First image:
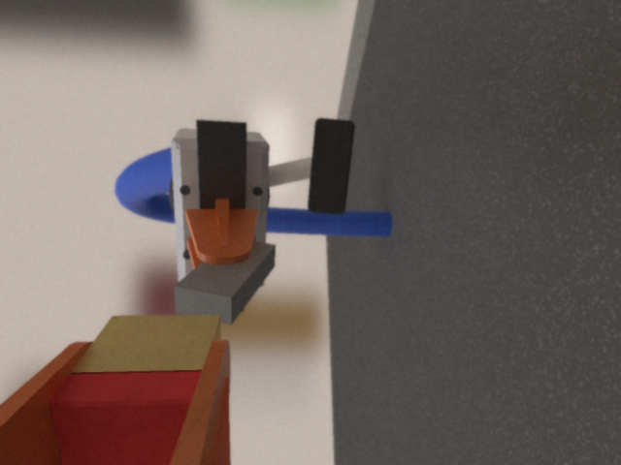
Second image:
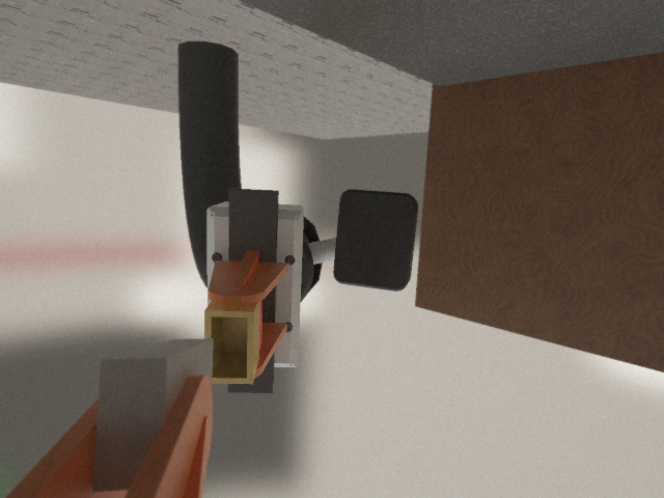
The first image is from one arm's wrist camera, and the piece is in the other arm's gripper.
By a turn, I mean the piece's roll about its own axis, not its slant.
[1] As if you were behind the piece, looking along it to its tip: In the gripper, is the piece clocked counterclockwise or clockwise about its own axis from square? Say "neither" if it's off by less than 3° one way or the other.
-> neither
